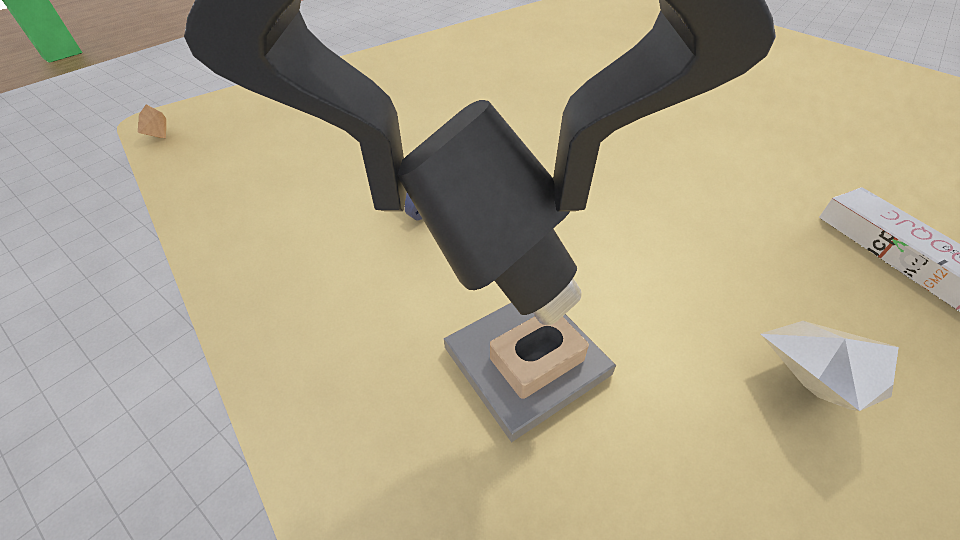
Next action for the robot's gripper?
Tilt the gripped piece's top 32.1° right, pivoting on its tip. Turn it 2.6° counterclockwise, as seen from its top. Move the gripped piece 4.3 mm left and 1.0 mm away from the camera. Then slide it straight in.
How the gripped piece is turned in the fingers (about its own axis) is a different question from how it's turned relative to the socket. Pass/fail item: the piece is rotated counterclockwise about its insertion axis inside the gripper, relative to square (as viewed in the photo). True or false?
True
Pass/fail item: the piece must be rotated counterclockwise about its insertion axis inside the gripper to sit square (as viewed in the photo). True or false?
False
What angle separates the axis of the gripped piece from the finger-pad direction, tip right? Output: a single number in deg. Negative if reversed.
32.0
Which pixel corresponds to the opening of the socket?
[539, 343]
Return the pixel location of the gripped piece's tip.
[560, 306]
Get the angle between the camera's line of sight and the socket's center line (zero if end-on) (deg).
34.5°
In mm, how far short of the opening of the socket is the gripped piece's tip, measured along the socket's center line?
20.2 mm
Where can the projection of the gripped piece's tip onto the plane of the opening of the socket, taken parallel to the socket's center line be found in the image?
[552, 348]
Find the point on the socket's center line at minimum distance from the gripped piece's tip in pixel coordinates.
[545, 301]
